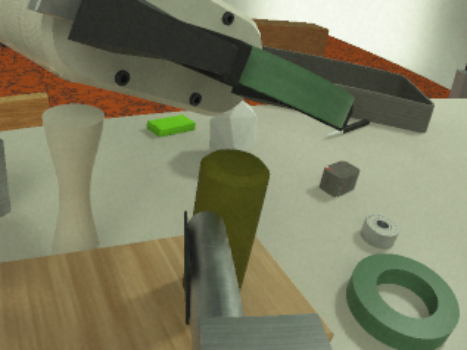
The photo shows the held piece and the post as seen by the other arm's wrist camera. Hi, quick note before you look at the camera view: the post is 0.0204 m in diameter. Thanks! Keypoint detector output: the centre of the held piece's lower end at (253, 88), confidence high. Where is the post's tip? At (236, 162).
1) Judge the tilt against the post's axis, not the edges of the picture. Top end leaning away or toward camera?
away

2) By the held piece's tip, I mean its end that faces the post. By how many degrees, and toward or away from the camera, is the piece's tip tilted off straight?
17 degrees, toward the camera.

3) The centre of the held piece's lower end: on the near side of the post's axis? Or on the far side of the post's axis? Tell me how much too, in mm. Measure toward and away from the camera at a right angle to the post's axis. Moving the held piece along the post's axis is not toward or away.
Far side, 5.4 mm

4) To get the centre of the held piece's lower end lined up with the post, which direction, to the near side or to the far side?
Near side

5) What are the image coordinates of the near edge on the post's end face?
(233, 175)

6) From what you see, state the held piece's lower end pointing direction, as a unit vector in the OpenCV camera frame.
[-0.35, 0.88, 0.32]

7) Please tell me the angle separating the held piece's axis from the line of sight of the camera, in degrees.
89°

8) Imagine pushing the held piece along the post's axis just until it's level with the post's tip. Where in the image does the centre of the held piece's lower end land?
(241, 154)

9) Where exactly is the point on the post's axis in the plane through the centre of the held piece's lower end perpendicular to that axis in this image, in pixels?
(248, 93)
